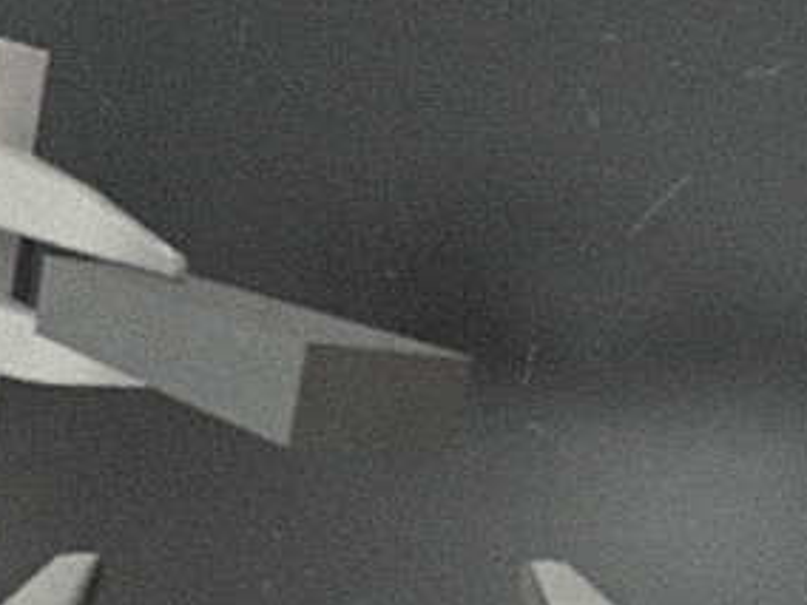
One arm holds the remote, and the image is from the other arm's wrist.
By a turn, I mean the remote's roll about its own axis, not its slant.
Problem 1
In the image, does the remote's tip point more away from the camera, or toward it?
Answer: toward

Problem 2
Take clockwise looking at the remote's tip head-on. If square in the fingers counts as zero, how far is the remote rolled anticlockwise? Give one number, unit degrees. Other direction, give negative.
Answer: 2

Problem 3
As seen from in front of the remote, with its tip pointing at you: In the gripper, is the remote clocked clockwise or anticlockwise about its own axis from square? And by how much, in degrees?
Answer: 2° anticlockwise
